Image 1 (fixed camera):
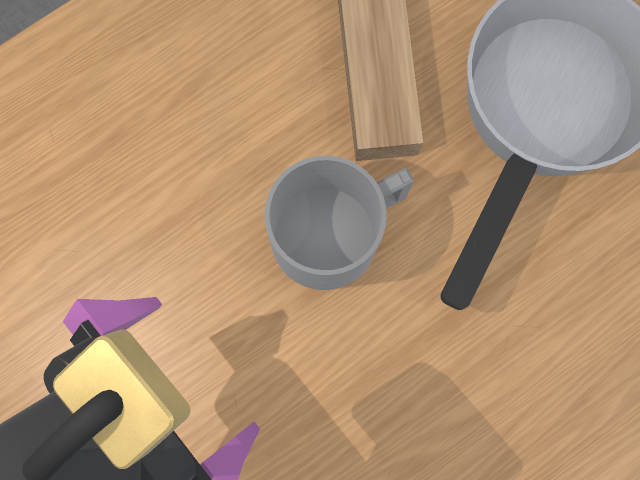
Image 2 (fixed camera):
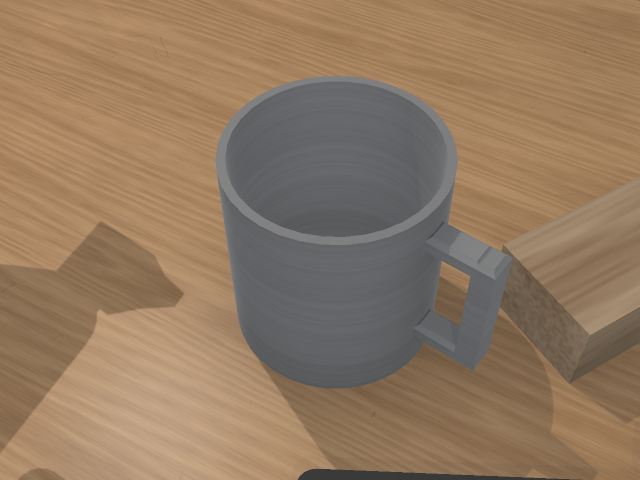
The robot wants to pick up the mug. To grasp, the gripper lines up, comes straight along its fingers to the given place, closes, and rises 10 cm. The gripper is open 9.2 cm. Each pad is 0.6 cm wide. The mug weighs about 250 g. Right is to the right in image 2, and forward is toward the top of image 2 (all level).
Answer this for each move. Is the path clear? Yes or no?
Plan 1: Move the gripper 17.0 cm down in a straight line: No
